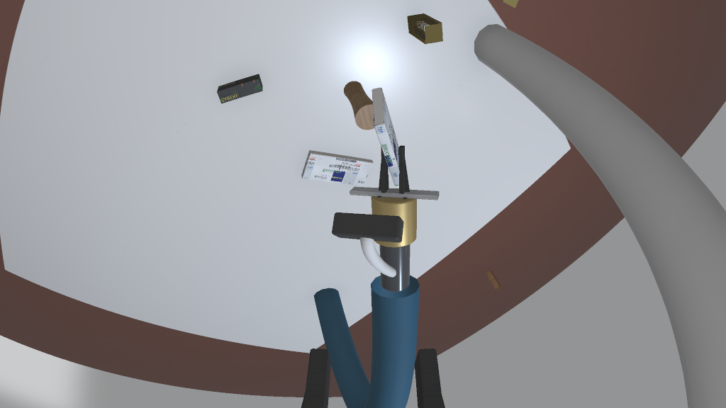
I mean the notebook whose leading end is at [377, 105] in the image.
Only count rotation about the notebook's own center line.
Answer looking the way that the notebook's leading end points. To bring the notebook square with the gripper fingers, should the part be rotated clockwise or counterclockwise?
counterclockwise

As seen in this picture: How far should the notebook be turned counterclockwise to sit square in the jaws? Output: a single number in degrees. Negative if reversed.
-12

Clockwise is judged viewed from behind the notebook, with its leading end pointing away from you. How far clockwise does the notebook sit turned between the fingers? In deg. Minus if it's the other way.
12

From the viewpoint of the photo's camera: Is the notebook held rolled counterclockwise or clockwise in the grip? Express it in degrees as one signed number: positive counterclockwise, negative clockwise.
12
